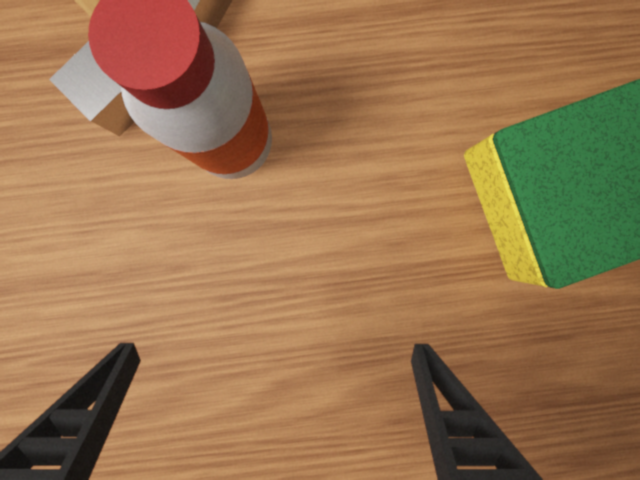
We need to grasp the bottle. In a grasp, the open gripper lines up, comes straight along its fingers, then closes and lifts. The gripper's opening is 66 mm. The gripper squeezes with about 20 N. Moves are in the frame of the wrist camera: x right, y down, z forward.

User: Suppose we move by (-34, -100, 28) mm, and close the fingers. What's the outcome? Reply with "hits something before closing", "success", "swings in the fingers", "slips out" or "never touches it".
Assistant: success

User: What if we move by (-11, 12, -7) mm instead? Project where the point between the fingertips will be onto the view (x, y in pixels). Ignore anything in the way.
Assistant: (221, 418)

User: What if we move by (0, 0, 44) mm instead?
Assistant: (289, 316)

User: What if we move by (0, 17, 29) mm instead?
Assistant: (286, 378)
